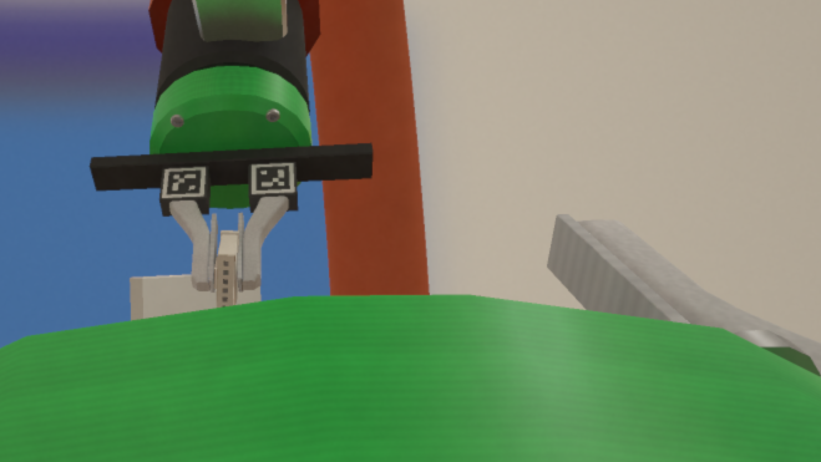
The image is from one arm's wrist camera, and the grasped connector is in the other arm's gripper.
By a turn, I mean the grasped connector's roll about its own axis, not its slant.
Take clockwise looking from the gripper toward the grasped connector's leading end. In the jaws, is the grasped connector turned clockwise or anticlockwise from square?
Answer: Anticlockwise
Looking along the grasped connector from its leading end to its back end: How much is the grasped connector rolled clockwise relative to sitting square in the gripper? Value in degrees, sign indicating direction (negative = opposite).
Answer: 5
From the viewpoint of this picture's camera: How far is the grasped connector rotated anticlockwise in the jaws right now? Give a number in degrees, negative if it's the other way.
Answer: -5
